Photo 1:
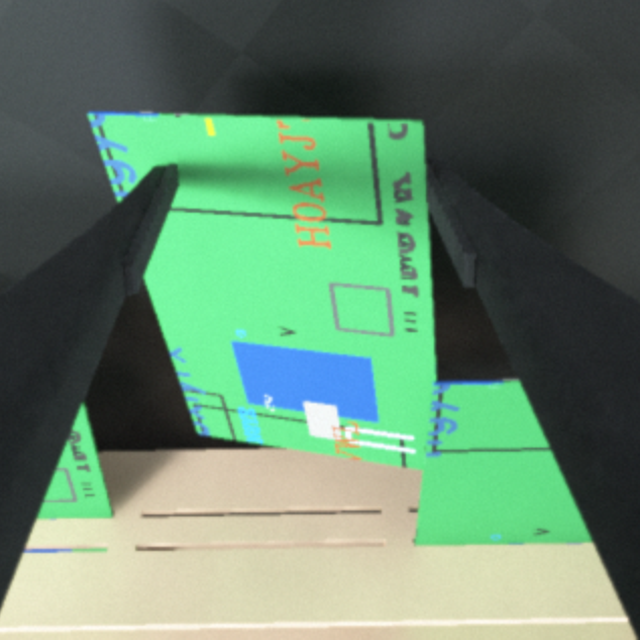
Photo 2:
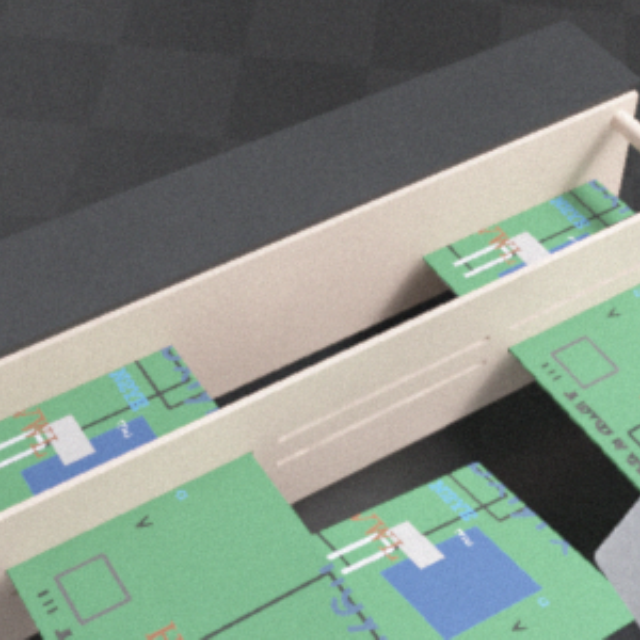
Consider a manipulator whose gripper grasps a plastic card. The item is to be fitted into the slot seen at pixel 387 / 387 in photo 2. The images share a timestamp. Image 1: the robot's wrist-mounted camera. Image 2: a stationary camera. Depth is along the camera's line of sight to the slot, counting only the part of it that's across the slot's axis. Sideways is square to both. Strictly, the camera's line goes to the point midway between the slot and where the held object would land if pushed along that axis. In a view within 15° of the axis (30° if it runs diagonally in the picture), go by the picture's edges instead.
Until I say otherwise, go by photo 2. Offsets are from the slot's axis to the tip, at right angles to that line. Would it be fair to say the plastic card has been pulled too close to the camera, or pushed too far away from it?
pushed
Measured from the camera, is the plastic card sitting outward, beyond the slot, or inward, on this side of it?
Outward
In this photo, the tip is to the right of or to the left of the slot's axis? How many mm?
15.3 mm left
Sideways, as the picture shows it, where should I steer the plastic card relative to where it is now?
Further right
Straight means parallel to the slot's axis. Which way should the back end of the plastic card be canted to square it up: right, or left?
It should be canted left.
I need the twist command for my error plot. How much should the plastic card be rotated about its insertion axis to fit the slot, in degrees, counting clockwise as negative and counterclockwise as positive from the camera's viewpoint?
16°
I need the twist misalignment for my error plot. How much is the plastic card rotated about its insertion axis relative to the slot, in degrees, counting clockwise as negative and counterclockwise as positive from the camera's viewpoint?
-16°
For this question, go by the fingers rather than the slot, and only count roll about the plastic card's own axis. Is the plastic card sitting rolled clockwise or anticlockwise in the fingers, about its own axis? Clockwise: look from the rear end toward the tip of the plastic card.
clockwise
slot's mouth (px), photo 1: (260, 545)
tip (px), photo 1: (314, 451)
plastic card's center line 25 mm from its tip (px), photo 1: (298, 376)
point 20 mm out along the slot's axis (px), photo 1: (255, 490)
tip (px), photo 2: (387, 502)
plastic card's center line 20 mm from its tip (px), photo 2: (452, 566)
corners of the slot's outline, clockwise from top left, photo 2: (280, 436), (487, 336), (486, 341), (280, 441)
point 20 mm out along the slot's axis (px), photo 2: (441, 451)
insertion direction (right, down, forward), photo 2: [-0.53, -0.56, 0.63]
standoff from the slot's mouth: 19.1 mm
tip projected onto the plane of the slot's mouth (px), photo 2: (337, 439)
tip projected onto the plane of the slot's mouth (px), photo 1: (314, 503)
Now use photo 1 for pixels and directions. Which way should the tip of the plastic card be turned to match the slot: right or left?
Left
